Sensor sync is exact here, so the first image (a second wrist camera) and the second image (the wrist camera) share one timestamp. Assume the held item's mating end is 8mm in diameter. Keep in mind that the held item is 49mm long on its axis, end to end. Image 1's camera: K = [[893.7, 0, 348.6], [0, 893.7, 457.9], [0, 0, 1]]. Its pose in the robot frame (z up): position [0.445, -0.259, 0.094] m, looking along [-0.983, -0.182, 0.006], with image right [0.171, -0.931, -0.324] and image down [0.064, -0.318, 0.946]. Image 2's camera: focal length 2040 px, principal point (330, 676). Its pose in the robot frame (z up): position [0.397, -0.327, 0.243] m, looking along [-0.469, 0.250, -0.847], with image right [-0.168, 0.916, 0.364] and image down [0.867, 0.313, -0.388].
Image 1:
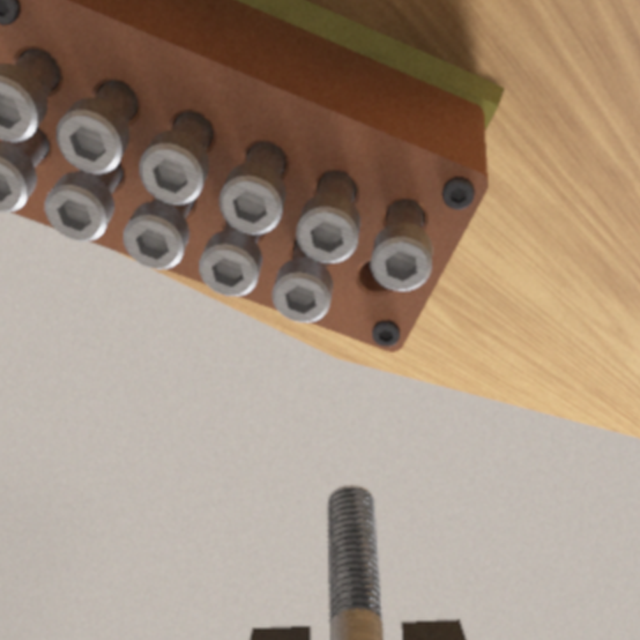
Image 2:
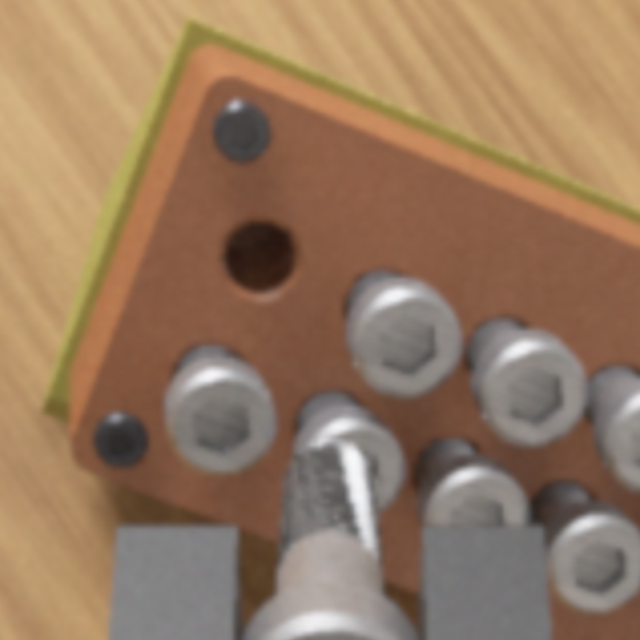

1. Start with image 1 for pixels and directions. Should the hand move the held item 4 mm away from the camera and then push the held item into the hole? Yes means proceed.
No. Swing the held item's rear end 7° left, pivoting on its leading end. Then make that move, and guide it straight in.
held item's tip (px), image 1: (350, 500)
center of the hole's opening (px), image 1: (377, 277)
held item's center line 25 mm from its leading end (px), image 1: (356, 625)
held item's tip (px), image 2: (330, 482)
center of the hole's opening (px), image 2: (260, 258)
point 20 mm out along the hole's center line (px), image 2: (276, 294)
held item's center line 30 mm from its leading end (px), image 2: (330, 604)
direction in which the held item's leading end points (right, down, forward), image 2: [0.00, -0.38, 0.92]
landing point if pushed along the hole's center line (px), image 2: (257, 295)
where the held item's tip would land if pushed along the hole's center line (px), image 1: (378, 260)
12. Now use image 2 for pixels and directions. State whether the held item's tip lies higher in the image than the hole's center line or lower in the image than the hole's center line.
lower
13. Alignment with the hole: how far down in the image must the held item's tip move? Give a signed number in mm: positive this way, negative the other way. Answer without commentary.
-4
